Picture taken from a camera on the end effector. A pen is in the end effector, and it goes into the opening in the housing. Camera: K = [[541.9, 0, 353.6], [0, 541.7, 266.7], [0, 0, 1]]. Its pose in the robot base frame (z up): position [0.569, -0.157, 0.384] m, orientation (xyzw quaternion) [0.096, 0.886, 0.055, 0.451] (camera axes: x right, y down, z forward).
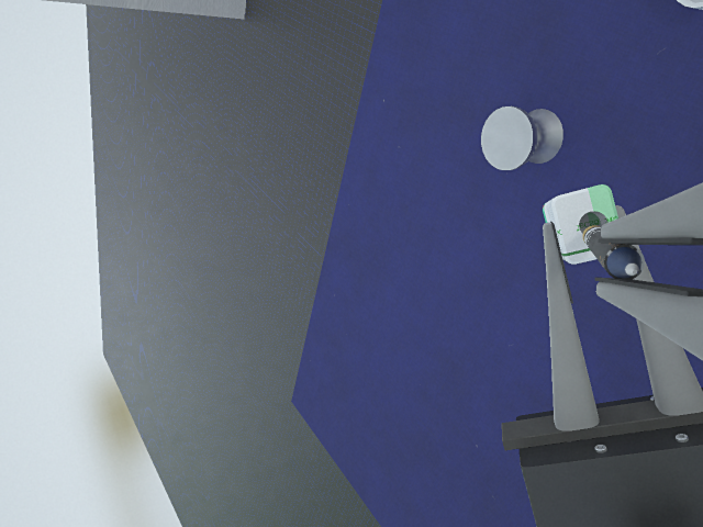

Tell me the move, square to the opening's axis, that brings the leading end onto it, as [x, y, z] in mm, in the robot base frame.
[-1.3, -4.6, -1.0]
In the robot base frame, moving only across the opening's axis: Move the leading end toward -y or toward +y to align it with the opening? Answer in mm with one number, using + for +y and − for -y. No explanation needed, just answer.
-5
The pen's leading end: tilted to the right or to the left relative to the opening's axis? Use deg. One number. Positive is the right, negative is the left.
+4
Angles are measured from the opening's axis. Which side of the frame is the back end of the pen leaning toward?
Left
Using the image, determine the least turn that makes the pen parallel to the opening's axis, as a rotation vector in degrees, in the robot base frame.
[1, -5, 1]
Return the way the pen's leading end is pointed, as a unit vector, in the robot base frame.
[0.54, -0.03, -0.84]
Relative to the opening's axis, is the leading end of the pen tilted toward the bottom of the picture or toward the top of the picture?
Up
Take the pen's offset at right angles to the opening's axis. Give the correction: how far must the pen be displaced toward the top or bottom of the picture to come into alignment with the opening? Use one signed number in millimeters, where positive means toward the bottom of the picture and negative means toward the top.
-5 mm
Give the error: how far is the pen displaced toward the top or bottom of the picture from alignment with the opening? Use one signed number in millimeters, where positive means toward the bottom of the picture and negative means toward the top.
+5 mm
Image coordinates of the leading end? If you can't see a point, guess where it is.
[593, 236]
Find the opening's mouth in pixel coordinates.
[593, 224]
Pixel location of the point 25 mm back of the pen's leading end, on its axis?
[598, 240]
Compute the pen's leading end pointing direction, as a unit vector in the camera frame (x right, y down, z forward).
[0.34, -0.12, 0.93]
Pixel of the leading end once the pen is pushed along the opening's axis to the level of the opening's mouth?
[591, 235]
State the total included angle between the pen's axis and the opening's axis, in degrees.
5
